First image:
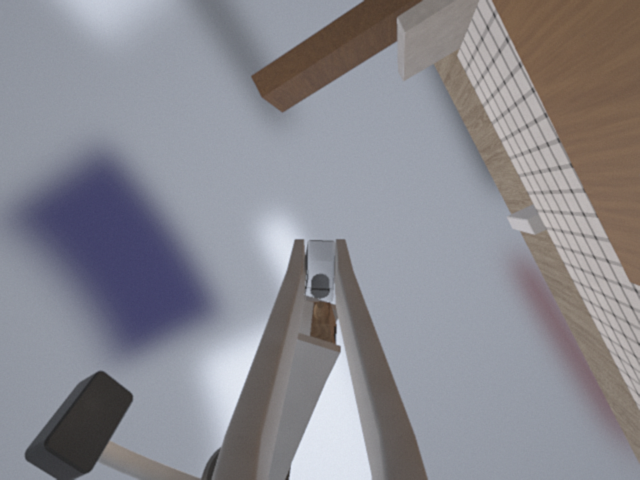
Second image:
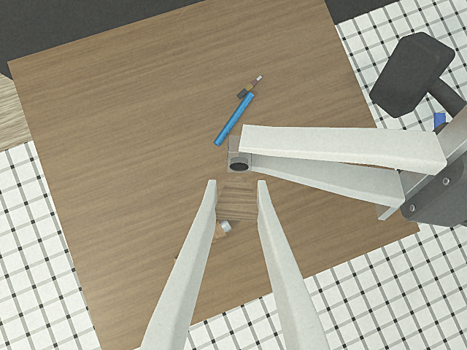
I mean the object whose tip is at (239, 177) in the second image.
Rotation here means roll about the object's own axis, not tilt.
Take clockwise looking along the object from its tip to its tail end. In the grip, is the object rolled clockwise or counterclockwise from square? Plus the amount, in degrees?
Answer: 0.0°
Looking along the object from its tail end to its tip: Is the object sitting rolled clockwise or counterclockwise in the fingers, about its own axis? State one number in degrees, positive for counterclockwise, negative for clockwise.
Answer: 0.0
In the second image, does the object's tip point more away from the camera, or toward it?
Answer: Away
